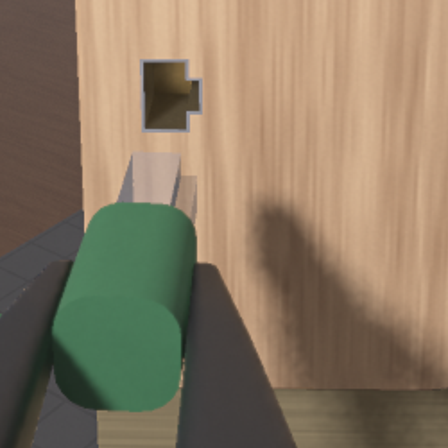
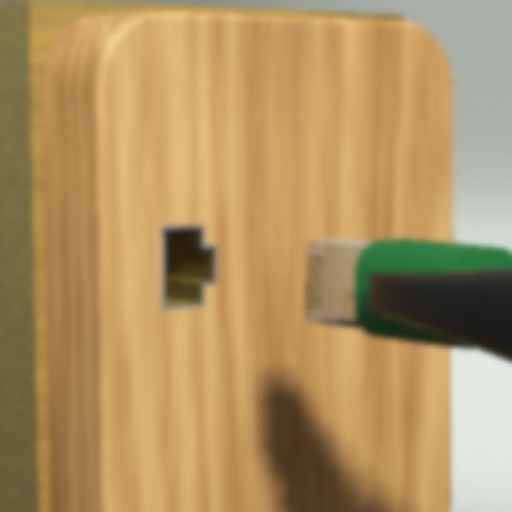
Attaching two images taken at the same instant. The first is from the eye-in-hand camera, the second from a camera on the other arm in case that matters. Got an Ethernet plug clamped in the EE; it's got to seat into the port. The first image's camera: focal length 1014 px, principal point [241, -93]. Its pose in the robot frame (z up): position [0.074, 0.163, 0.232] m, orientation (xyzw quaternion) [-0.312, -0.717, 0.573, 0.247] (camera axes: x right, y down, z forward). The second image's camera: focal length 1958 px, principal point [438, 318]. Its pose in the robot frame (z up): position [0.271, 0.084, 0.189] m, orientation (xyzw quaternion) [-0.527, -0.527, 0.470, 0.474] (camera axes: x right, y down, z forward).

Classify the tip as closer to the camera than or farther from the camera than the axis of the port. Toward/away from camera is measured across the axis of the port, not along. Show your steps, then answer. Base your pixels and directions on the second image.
The second image: tip at [323, 280], port at [183, 266]
The first image: tip at [157, 190], port at [165, 95]
Let g be the gap along the axis, d the offset away from the second image's camera, and s the offset downward in the second image
s ≈ -0.3 mm
In the second image it looks 20.1 mm out along the axis: 0.57 g + 0.82 d = 20.1
In the first image it looks 2.0 mm across the axis (right is positive): 1.0 d + 0.09 s = 2.0
Solving: g = 32.3 mm, d = 2.0 mm
Final answer: Farther
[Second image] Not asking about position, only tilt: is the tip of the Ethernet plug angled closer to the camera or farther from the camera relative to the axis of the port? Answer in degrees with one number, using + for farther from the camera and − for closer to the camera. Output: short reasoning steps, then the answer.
Tip at [323, 280]
10 mm back along its center line: [367, 285]
If it were straight, that would be at [368, 285]
The difference has a component of 1.0 px closer to the camera
At about 5.45 px/mm, that's 1.0 / 5.45 = 0.2 mm
Its rear end leans asin(0.2 / 10) = 1° that way, so its tip points farther from the camera
Final answer: 1
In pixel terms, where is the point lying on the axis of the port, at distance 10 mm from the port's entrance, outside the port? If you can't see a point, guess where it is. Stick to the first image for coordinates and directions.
[159, 121]
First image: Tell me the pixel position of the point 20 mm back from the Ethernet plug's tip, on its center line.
[136, 274]
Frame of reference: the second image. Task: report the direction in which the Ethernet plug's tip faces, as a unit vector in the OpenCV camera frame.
[-0.66, -0.08, 0.75]
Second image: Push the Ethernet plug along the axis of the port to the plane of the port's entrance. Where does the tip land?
[194, 265]
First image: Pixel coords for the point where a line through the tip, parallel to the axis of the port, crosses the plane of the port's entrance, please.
[177, 95]
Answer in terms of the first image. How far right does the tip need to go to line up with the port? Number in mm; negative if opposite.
-2.0
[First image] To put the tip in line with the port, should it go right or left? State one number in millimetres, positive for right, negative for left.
-2.0
